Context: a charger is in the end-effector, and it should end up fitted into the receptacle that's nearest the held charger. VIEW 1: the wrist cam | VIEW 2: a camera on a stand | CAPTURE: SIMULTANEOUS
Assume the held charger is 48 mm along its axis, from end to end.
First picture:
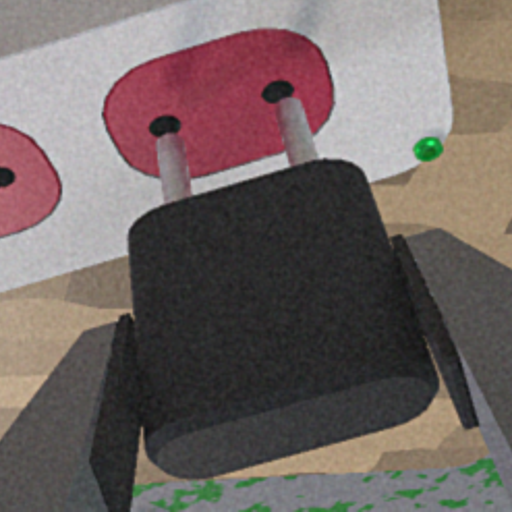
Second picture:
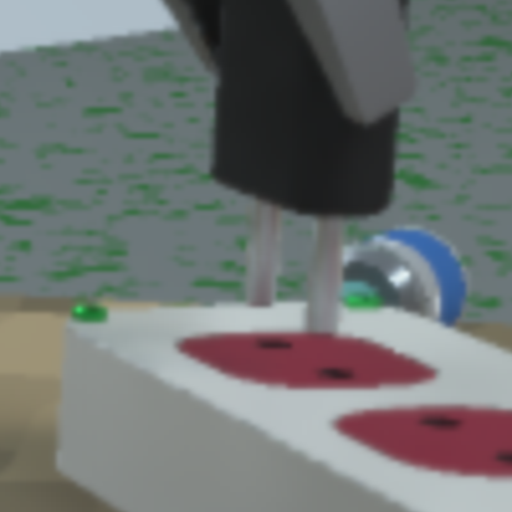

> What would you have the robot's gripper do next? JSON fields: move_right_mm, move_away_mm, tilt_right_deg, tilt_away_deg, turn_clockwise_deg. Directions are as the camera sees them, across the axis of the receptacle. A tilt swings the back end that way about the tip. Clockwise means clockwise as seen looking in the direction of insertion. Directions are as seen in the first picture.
{"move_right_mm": -0.6, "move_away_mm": 2.2, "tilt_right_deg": 0, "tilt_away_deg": 0, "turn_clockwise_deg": 0}
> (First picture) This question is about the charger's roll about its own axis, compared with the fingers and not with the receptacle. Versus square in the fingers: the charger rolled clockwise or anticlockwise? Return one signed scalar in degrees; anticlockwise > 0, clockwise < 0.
0
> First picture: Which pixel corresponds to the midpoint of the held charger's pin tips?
(228, 123)
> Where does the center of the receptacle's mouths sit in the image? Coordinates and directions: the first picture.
(221, 109)
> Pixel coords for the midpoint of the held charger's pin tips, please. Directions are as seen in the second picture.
(289, 319)
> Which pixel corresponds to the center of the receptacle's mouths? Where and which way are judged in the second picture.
(304, 358)
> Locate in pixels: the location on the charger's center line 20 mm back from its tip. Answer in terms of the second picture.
(300, 171)
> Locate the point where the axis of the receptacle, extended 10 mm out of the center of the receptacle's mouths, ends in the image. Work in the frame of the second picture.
(309, 285)
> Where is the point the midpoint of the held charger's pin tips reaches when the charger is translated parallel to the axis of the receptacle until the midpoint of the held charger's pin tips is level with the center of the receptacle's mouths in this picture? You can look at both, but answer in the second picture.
(286, 358)
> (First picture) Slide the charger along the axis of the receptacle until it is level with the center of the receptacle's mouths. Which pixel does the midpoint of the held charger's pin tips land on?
(223, 99)
